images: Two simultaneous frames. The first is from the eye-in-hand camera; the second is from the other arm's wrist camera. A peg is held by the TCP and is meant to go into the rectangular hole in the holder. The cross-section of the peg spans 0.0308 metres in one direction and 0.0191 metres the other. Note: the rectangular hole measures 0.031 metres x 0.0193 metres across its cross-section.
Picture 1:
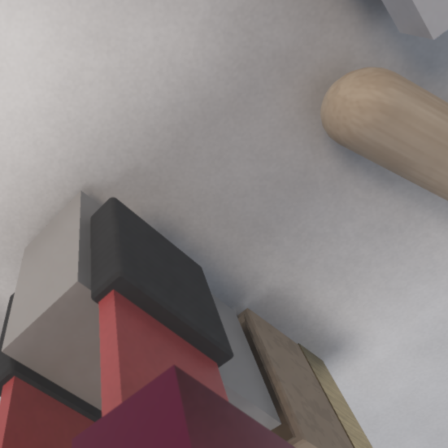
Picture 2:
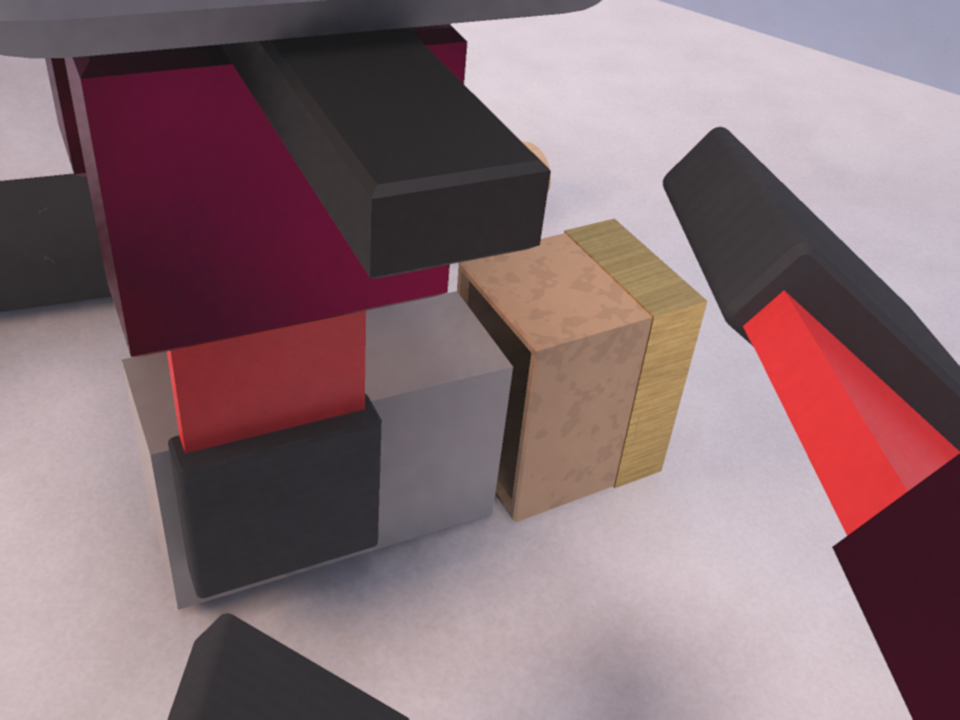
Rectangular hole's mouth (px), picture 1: (228, 393)
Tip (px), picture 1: (220, 383)
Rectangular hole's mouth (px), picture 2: (486, 394)
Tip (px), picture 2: (474, 405)
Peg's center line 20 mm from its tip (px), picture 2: (353, 436)
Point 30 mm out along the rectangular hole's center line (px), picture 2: (303, 450)
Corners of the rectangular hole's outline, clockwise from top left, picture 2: (463, 279), (527, 354), (507, 503), (453, 426)
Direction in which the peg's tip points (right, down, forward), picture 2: [0.90, -0.21, 0.38]
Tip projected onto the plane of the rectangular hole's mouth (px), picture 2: (485, 401)
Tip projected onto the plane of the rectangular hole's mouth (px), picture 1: (226, 387)
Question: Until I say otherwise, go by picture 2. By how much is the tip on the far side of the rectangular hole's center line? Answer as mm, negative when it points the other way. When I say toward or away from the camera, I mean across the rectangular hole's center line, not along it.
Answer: 1
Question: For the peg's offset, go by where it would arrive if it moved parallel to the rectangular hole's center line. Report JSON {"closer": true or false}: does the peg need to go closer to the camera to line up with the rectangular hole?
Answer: {"closer": true}
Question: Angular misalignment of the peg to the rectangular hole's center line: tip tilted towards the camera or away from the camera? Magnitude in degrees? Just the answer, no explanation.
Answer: 1° towards
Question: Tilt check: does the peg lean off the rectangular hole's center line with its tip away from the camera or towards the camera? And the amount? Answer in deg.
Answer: 1° towards
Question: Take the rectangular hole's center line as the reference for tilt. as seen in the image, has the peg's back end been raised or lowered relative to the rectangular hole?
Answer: it's been raised.
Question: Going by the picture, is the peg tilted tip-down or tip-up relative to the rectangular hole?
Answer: tip-down
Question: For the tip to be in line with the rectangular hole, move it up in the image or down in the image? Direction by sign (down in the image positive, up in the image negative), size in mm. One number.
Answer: -1
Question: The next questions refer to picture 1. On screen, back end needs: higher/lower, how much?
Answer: Lower, 2°
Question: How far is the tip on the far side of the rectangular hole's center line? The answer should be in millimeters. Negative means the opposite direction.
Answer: 1
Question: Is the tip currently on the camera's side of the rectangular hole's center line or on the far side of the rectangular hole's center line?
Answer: Far side
